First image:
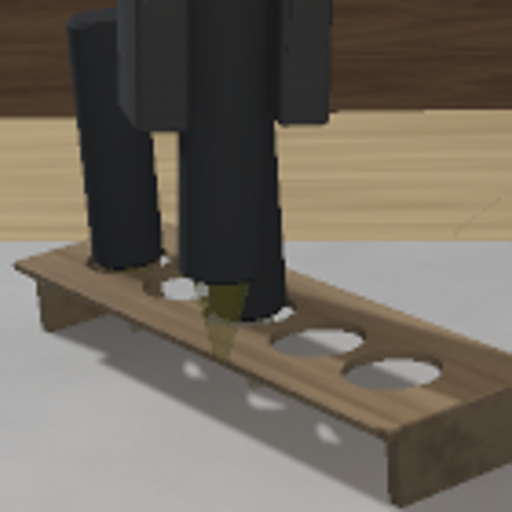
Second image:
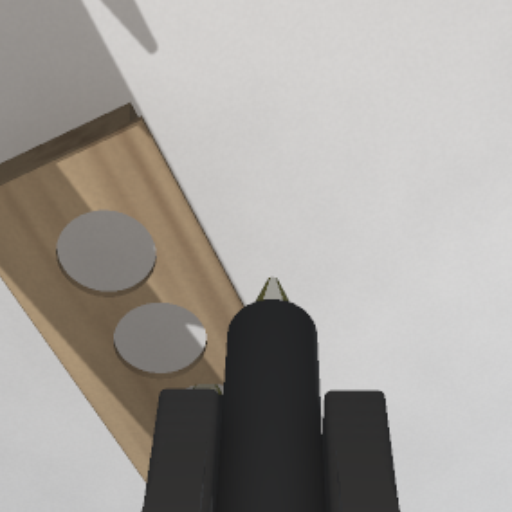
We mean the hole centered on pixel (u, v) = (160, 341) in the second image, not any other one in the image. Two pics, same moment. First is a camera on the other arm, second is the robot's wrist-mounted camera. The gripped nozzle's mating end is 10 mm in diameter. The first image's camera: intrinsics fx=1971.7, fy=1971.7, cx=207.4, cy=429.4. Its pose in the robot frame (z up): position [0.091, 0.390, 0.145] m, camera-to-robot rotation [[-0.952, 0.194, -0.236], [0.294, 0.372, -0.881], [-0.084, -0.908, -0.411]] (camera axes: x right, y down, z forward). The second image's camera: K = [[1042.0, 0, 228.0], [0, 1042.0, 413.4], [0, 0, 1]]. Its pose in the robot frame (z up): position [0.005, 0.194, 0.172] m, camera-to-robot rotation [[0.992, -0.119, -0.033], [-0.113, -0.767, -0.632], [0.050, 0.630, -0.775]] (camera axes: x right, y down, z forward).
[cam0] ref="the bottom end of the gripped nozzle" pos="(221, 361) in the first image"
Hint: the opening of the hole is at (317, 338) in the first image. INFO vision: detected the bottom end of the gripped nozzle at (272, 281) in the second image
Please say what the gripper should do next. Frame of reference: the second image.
Tilt the gripped nozzle's rear end 5° right, pivoting on its leading end. Move the gripped nozzle 21 mm left and 14 mm farther from the camera. Then slide it straight in.
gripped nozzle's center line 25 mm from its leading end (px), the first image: (221, 217)
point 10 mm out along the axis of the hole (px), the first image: (313, 284)
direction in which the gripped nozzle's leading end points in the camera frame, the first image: [0.00, 0.92, 0.40]
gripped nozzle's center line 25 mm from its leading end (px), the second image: (271, 369)
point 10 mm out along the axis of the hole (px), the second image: (160, 374)
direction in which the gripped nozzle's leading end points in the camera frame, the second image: [0.04, -0.63, 0.77]
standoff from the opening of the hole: 5 mm
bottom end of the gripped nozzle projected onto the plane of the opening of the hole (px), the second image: (270, 267)
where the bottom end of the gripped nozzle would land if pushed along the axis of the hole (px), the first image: (223, 387)
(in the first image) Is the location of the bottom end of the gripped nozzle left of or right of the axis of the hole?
left
